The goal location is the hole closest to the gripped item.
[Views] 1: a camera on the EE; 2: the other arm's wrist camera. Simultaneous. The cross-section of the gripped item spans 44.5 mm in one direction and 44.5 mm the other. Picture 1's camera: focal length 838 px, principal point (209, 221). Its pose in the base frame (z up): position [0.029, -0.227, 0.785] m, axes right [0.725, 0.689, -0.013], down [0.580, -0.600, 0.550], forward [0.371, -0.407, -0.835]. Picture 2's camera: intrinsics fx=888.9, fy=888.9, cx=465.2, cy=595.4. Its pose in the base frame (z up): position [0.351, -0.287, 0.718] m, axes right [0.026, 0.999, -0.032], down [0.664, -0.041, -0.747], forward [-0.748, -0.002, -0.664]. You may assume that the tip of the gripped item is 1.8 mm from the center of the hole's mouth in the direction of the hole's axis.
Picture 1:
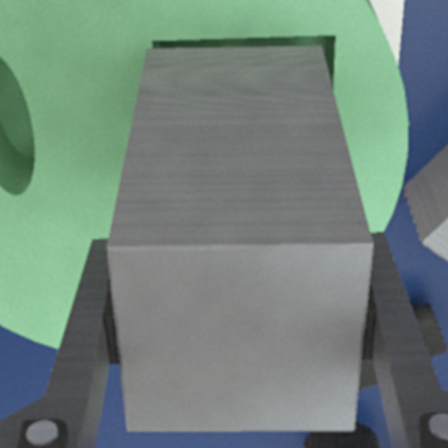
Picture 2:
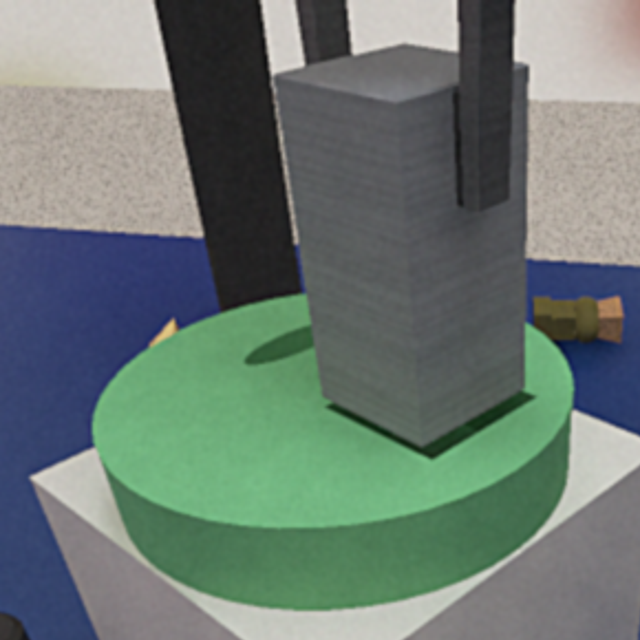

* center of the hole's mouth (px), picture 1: (244, 120)
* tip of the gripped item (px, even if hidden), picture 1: (234, 124)
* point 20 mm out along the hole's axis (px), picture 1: (246, 156)
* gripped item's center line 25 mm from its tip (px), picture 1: (235, 171)
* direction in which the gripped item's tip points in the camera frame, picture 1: [0.01, -0.55, 0.83]
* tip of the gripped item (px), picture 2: (423, 394)
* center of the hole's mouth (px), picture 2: (430, 401)
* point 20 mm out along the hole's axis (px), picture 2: (427, 341)
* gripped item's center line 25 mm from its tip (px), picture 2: (418, 317)
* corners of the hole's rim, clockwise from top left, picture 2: (323, 406), (430, 352), (537, 396), (432, 460)
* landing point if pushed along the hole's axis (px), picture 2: (423, 399)
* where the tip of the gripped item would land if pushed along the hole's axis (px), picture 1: (234, 121)

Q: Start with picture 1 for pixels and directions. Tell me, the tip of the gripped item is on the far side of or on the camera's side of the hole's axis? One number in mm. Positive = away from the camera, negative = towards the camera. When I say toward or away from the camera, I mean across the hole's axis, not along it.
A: 0.2

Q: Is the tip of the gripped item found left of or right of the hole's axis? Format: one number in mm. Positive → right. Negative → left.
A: -2.9

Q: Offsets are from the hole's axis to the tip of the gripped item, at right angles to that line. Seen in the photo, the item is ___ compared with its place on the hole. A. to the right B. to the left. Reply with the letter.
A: B

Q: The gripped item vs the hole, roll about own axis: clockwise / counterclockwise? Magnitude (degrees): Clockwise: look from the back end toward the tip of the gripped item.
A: 1 degree clockwise

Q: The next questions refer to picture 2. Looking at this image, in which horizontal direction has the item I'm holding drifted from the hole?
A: To the left.
